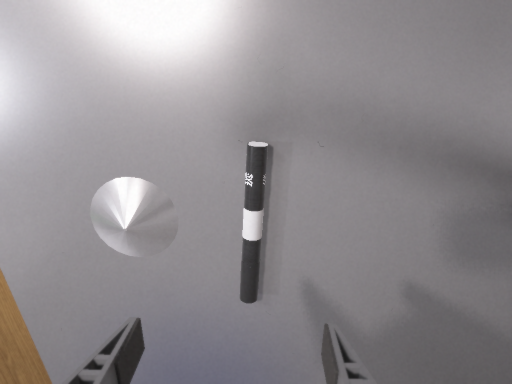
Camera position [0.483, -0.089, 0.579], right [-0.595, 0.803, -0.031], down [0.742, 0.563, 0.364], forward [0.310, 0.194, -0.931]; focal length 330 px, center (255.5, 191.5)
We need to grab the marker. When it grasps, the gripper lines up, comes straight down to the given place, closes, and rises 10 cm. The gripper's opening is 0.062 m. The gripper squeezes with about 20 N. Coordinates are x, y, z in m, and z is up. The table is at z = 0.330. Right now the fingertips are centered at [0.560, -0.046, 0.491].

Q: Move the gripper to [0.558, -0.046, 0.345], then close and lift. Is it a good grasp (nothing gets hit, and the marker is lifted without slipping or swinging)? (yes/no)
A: no

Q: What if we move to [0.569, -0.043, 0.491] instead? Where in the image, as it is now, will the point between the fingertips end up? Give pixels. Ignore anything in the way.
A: [225, 356]

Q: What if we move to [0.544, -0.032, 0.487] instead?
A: [290, 318]
